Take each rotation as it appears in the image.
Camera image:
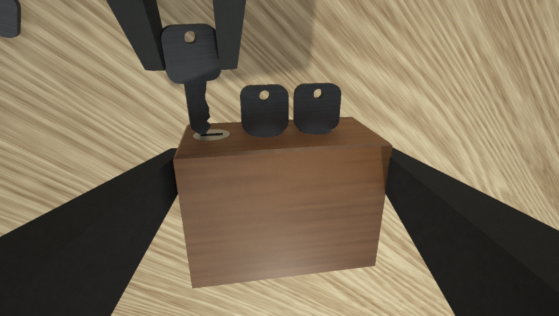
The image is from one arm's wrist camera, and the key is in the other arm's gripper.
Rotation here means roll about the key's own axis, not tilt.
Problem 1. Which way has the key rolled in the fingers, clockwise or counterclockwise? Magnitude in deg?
Counterclockwise, 17°
